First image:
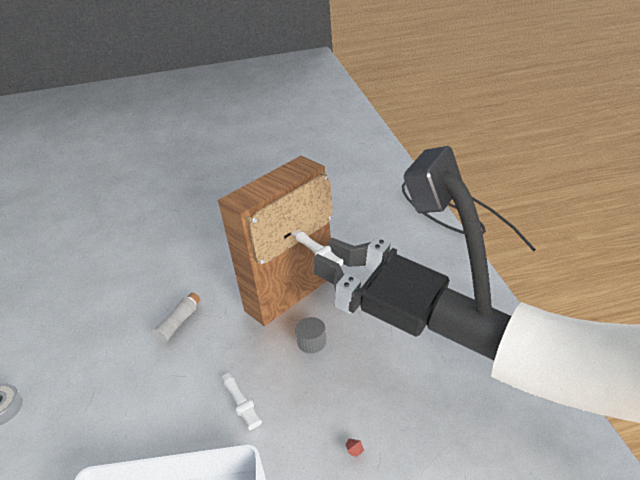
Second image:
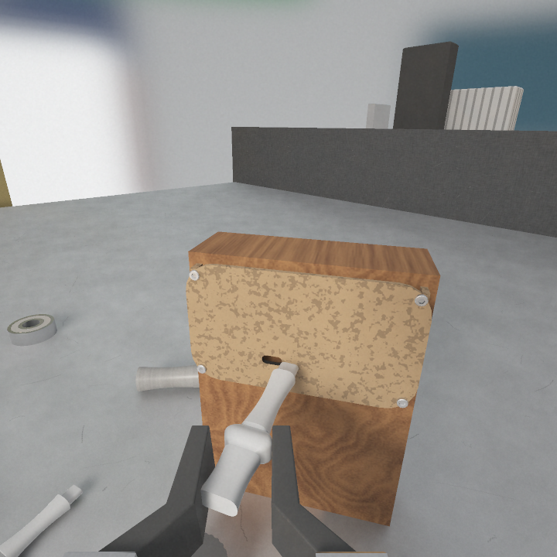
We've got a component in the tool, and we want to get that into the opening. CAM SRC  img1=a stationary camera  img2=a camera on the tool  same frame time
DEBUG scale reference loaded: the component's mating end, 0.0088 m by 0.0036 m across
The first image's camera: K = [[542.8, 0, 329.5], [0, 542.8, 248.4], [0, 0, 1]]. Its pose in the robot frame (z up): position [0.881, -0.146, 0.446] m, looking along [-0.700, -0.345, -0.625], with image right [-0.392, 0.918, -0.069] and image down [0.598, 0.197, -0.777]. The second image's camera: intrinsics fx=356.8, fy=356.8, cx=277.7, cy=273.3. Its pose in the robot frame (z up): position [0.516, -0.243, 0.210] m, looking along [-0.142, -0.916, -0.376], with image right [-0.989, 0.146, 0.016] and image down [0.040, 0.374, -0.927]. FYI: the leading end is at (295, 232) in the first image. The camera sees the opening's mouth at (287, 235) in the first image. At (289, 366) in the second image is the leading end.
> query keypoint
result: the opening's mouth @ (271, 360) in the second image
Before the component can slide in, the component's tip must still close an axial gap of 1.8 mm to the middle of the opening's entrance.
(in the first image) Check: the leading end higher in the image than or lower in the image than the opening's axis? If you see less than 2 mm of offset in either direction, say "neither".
higher
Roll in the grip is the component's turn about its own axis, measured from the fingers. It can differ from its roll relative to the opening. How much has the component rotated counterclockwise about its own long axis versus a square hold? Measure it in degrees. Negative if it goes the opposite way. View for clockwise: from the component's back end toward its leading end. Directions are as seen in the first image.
-1
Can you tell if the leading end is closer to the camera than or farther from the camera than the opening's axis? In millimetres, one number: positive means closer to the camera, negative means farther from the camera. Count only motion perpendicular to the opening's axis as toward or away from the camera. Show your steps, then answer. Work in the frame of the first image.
The first image: leading end at (295, 232), opening at (287, 235)
The second image: leading end at (289, 366), opening at (271, 360)
Let g be the gap along the axis, d the offset away from the first image's camera, and s the offset downward in the first image
s ≈ -6.9 mm
In the first image it looks 5.2 mm out along the axis: 0.77 g + 0.64 d + 0.01 s = 5.2
In the second image it looks 8.7 mm across the axis (right is positive): 0.84 d - 0.54 s = 8.7
Solving: g = 1.9 mm, d = 5.9 mm
So: -5.9
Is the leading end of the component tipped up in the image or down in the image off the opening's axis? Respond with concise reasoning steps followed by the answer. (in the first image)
Leading end at (295, 232)
50 mm back along its center line: (324, 254)
If it were straight, that would be at (329, 251)
The difference has a component of 4.5 px down in the image
At about 1.01 px/mm, that's 4.5 / 1.01 = 4.5 mm
Its back end leans asin(4.5 / 50) = 5° that way, so its leading end points up in the image
So: up
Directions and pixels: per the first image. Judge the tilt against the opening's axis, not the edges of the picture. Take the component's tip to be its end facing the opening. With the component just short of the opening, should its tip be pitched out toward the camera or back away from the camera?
Out toward the camera
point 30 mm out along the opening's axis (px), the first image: (307, 247)
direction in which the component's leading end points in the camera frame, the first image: [-0.63, -0.46, 0.63]
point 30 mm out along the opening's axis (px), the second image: (253, 403)
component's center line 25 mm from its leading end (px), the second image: (270, 401)
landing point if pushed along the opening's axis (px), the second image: (290, 363)
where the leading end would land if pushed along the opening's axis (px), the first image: (293, 231)
